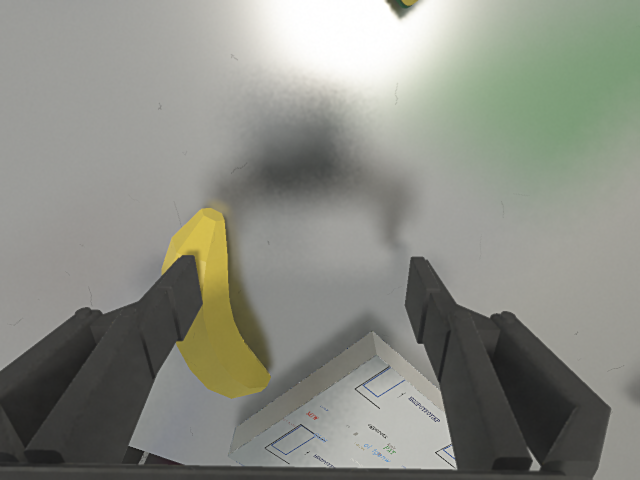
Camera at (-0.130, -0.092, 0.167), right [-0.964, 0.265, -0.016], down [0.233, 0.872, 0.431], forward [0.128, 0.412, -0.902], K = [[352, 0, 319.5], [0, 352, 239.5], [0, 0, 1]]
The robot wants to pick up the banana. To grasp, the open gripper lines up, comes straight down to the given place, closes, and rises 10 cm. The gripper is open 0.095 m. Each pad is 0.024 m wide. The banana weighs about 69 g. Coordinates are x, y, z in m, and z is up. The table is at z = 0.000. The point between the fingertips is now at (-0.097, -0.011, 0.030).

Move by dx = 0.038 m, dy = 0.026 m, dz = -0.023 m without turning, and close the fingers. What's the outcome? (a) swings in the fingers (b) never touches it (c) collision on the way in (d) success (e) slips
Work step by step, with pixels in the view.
Open fingertips: (169, 311) and (338, 313)
Their height above the table: 0.007 m
Way in: clear.
The fingers overlap it by 0.023 m from their tips.
Width at the pads: 0.036 m
Once gripped, the pads press on it head-on.
Weight: about 69 g
Center of mass: (210, 321), 0.004 m horizontally from the middle of where it's gripped
The pads can hold that.
Answer: d

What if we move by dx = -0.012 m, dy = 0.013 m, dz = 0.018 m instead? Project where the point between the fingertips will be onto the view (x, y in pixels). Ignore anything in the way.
(336, 322)

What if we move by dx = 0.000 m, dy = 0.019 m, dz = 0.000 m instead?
(313, 314)

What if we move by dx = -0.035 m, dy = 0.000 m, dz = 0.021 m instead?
(385, 290)

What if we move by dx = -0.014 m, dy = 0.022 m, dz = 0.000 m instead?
(343, 312)
